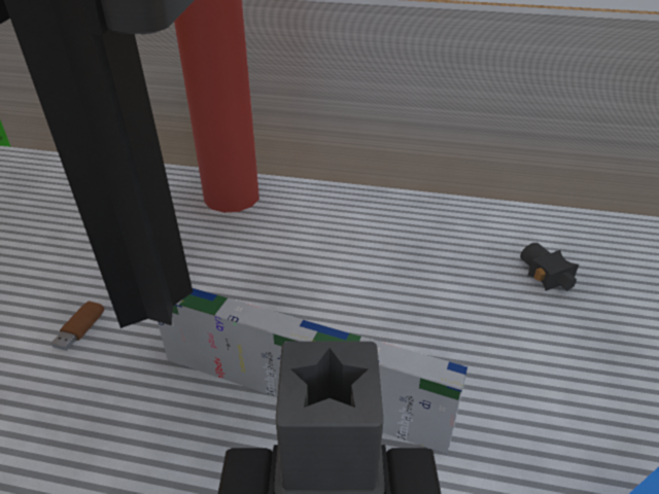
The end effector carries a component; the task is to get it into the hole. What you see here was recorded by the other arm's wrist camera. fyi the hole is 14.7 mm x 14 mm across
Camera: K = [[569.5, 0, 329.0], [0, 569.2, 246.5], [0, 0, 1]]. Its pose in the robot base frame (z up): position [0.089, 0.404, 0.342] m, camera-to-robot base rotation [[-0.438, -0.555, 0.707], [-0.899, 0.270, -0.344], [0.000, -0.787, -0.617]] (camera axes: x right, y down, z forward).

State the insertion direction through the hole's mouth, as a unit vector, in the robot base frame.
[0.00, 0.00, -1.00]
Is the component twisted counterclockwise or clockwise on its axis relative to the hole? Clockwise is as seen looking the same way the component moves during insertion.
Counterclockwise
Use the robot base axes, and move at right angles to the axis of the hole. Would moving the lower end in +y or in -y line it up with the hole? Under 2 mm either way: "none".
-y
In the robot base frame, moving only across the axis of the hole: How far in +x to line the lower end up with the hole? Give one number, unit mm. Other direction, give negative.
-14.8
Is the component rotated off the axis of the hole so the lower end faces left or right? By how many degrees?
Right, 1.0°
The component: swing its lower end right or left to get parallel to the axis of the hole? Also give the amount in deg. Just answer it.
Left, 1.0°
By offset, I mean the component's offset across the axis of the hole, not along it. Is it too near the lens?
No
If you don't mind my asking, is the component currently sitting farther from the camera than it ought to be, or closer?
farther
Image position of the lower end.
(152, 302)
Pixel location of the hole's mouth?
(329, 379)
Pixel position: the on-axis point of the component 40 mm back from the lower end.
(84, 69)
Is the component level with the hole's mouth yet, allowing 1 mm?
No
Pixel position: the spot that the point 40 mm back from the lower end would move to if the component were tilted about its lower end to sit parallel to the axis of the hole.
(90, 68)
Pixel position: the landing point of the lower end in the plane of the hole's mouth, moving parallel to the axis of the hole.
(170, 370)
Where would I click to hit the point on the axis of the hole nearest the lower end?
(329, 311)
